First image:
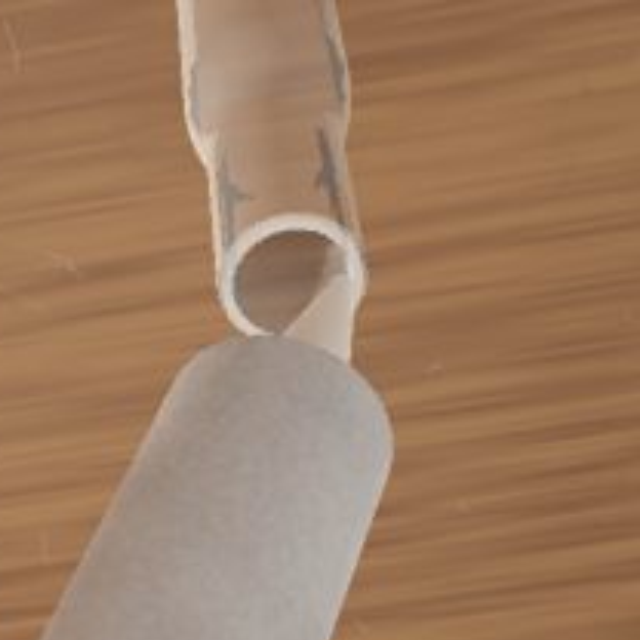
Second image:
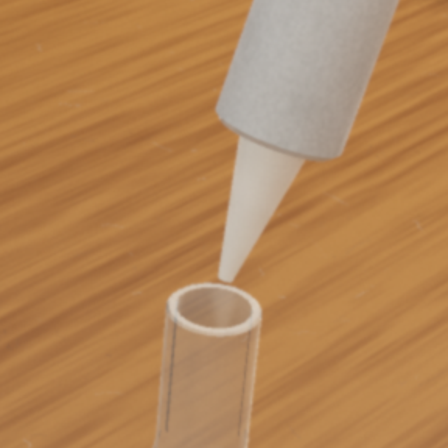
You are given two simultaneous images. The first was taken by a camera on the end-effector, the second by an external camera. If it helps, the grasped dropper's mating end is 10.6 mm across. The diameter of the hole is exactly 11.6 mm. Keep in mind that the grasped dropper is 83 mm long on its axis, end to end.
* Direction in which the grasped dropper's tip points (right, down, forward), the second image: [-0.33, 0.90, 0.27]
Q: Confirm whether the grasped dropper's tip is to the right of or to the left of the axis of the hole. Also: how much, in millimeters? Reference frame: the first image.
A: 5 mm right
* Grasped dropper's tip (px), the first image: (343, 284)
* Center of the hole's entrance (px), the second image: (214, 307)
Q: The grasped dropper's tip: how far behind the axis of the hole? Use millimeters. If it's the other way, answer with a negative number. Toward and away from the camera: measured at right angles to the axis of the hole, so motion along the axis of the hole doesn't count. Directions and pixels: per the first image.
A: -5
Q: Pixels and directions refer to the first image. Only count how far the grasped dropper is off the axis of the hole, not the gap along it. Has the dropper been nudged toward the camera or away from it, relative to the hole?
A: Toward it
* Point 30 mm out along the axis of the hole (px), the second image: (231, 129)
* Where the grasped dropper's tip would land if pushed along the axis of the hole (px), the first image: (334, 231)
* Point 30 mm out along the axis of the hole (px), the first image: (319, 480)
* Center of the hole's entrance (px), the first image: (292, 283)
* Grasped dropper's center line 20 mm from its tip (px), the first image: (288, 412)
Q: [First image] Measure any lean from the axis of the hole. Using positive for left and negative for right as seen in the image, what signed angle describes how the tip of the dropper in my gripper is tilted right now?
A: -18°
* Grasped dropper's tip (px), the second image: (225, 278)
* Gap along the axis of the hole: 9 mm
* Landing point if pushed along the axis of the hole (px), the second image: (220, 331)
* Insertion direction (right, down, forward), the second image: [-0.10, 0.86, 0.49]
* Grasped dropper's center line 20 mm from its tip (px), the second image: (270, 152)
